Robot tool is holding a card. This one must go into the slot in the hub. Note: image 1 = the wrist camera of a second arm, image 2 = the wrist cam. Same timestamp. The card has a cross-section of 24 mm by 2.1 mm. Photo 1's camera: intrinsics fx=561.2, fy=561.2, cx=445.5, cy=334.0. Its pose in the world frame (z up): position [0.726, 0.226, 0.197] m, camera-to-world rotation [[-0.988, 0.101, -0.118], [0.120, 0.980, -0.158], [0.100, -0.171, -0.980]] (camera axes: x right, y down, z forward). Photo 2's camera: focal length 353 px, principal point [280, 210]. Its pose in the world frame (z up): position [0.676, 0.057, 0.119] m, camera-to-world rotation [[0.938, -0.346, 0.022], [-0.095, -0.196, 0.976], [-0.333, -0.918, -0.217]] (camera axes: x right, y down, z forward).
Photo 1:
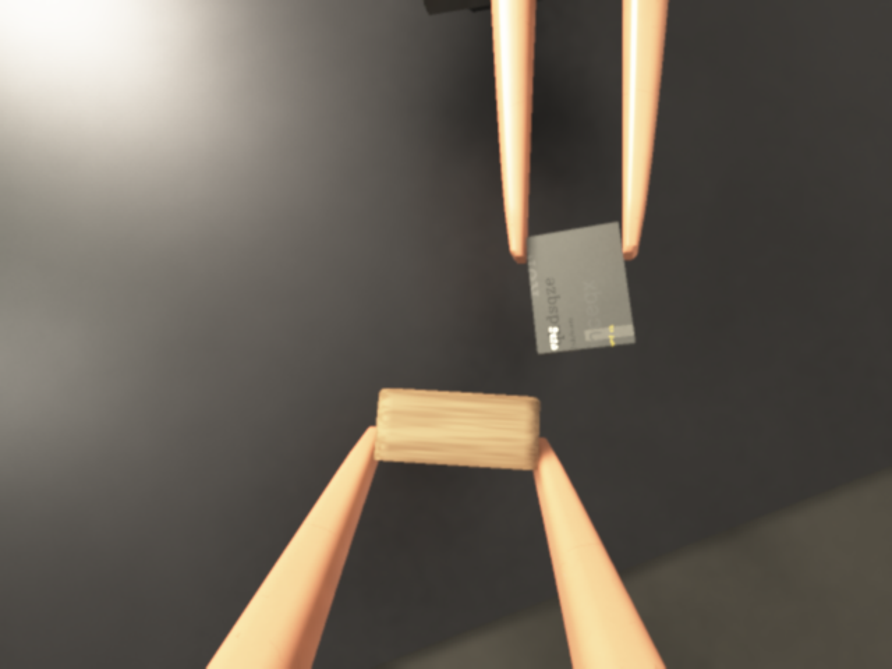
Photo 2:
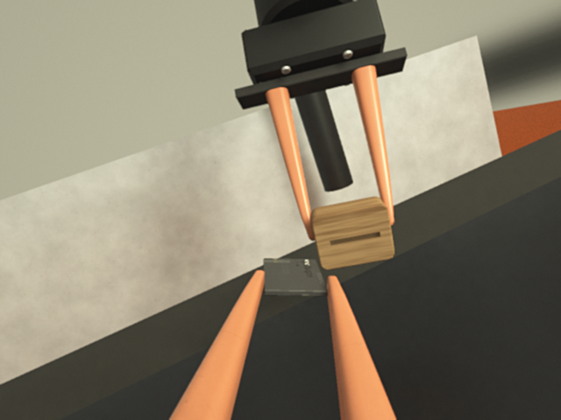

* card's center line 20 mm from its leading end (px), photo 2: [293, 279]
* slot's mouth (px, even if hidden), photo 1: [456, 398]
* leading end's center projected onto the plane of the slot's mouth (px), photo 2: [290, 249]
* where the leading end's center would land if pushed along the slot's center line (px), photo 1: [585, 405]
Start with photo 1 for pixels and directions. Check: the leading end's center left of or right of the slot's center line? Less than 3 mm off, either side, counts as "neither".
right
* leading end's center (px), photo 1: [585, 349]
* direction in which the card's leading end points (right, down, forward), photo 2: [-0.06, -0.24, 0.97]
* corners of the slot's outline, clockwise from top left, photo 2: [329, 240], [379, 231], [380, 236], [330, 245]
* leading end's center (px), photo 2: [289, 260]
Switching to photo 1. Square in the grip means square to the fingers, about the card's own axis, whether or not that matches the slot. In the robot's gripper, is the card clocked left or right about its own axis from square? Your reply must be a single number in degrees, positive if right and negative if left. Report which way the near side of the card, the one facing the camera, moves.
0
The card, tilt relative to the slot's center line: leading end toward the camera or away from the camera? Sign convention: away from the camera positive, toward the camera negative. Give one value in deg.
1
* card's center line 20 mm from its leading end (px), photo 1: [576, 274]
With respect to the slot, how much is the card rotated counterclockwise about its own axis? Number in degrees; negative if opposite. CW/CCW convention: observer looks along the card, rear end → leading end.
-16
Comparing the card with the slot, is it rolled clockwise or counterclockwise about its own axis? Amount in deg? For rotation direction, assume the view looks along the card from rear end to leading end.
16° clockwise
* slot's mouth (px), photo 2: [355, 238]
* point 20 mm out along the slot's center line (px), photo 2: [361, 254]
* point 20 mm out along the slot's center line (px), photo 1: [460, 320]
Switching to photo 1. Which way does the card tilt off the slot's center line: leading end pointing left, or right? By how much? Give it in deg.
8° right
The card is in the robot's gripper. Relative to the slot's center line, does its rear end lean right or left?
left
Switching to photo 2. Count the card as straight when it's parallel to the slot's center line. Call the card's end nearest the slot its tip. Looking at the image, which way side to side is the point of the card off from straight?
Left
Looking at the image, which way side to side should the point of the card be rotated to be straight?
Right
